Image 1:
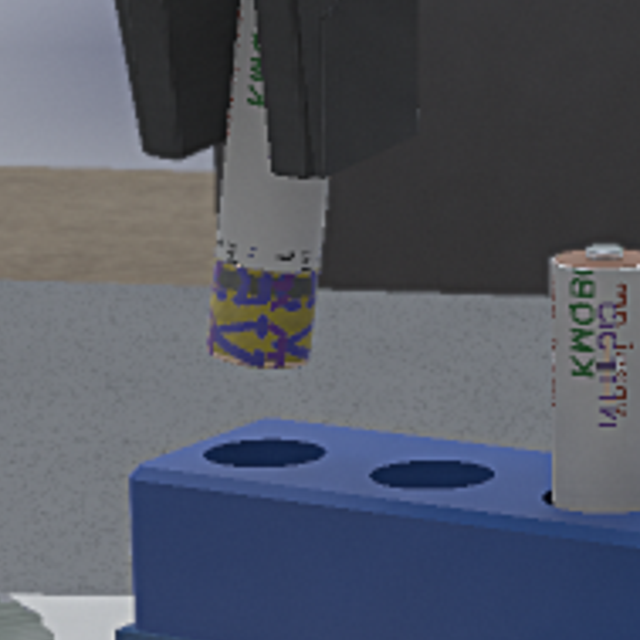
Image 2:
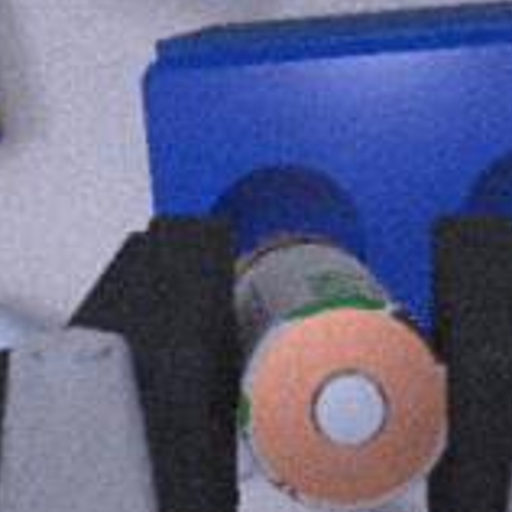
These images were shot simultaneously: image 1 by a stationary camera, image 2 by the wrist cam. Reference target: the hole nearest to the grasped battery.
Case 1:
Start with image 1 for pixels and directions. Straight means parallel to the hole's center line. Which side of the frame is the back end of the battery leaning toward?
Right

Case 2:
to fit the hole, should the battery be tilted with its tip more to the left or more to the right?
right

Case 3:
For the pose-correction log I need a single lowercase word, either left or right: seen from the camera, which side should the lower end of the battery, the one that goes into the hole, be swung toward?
right

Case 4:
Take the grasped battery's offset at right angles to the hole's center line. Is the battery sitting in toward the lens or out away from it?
in

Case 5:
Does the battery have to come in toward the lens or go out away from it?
out

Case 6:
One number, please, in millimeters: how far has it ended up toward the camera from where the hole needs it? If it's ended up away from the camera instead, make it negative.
+3.8 mm
